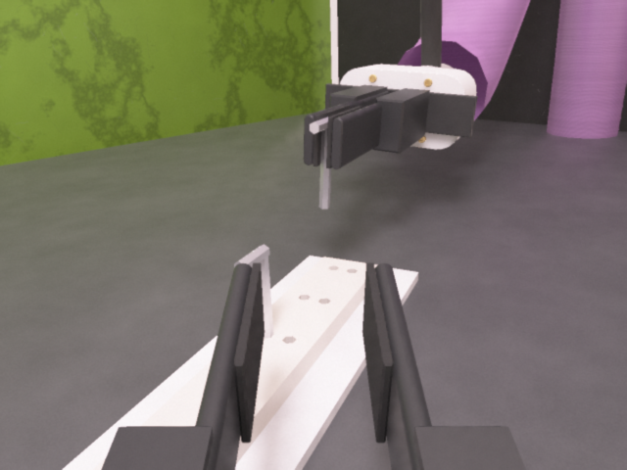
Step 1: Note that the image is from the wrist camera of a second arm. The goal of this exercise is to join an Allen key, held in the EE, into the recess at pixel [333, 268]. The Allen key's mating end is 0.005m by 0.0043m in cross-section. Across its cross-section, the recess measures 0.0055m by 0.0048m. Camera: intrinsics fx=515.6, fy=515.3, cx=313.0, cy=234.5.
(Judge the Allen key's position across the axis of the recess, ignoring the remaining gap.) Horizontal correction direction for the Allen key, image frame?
right

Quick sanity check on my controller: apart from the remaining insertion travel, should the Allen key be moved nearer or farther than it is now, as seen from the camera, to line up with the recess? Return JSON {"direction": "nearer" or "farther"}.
{"direction": "nearer"}

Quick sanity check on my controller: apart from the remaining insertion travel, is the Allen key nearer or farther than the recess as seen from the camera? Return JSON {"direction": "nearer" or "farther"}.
{"direction": "farther"}

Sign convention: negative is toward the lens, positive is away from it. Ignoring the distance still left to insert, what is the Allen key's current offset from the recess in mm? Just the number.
1.9

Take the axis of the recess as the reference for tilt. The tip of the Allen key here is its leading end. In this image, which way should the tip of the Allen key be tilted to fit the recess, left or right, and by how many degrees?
Right, 4 degrees

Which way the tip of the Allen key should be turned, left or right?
It should be turned to the right.
